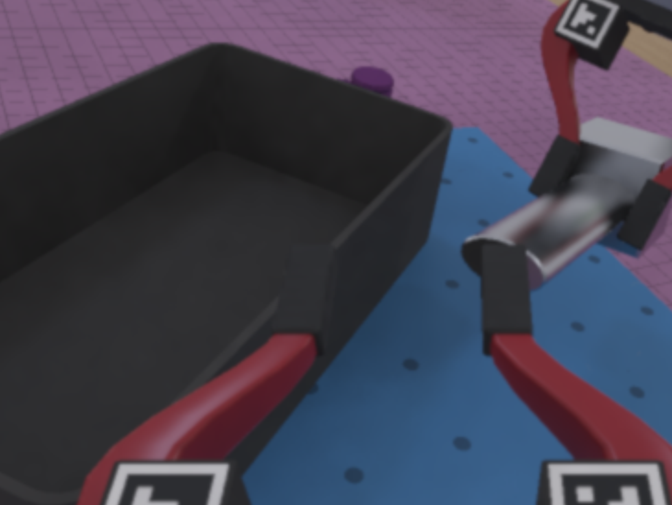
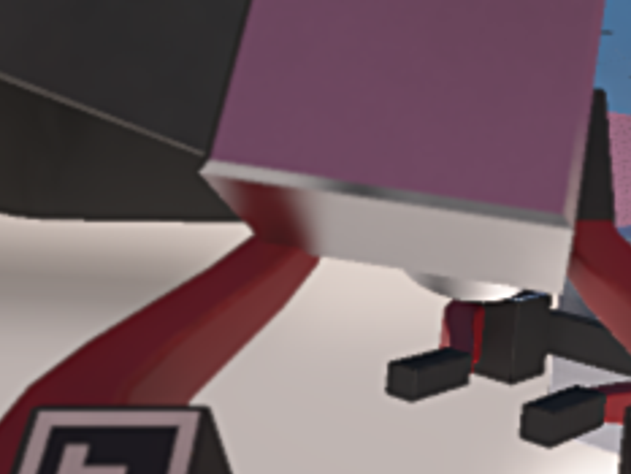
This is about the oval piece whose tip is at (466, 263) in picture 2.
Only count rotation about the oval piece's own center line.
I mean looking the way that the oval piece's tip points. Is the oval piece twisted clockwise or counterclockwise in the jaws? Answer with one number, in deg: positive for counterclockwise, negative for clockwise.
-9

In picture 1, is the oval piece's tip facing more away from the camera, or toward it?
Toward

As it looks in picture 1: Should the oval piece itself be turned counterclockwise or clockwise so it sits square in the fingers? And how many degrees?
9° clockwise

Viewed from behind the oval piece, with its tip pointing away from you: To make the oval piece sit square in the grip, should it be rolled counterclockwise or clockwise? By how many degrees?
9° counterclockwise

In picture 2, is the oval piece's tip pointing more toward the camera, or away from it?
Away

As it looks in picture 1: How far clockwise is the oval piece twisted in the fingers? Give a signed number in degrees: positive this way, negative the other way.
-9
